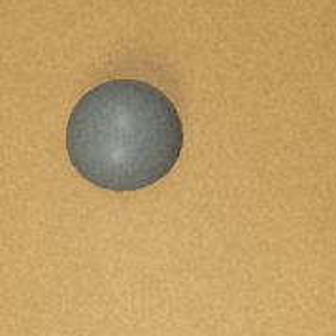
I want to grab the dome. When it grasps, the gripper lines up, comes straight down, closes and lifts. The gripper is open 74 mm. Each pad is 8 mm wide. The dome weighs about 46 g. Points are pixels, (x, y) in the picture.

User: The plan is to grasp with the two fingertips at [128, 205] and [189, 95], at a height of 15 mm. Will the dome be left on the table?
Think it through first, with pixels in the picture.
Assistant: Way in: clear.
The fingers overlap it by 10 mm from their tips.
They meet a corner or a slope.
That's too steep for friction to hold.
Answer: Yes
